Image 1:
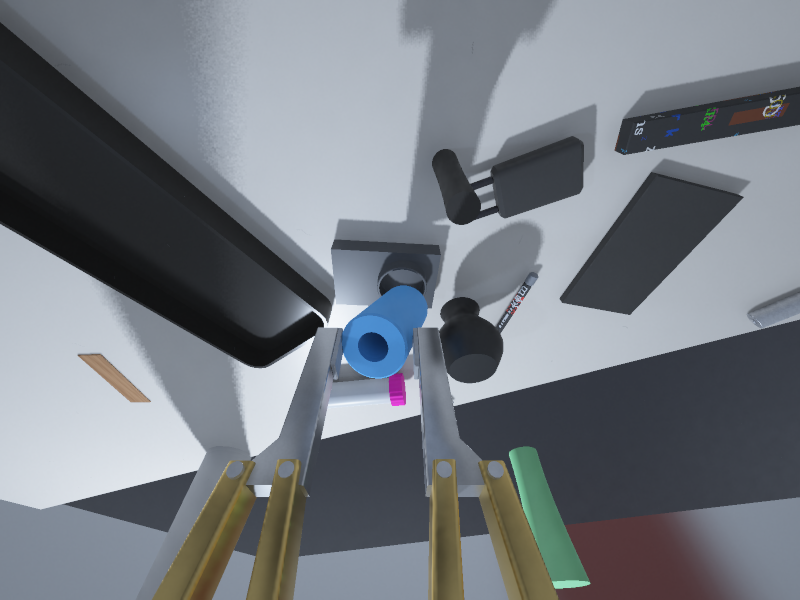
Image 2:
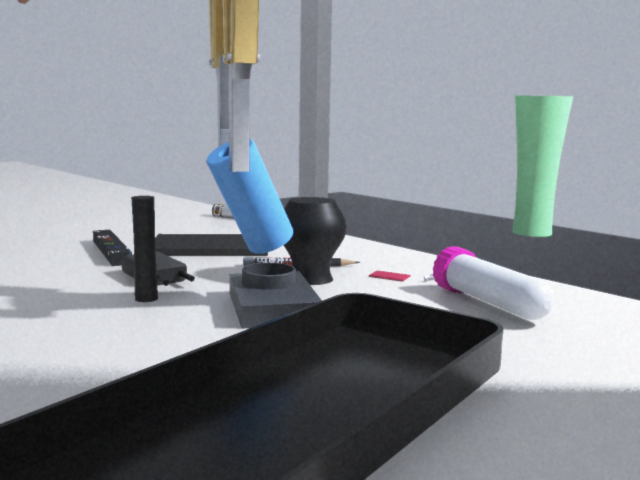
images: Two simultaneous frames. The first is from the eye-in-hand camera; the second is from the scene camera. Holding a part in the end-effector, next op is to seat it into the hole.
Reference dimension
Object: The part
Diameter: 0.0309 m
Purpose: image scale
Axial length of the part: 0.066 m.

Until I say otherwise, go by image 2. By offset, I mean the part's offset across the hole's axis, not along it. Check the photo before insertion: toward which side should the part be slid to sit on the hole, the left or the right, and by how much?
The left, 1 mm
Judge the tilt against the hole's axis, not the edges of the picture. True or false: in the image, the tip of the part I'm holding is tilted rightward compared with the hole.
True
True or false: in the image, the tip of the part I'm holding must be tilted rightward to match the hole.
False
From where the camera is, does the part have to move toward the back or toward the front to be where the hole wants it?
front
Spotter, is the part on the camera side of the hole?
No
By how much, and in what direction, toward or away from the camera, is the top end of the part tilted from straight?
19° toward the camera
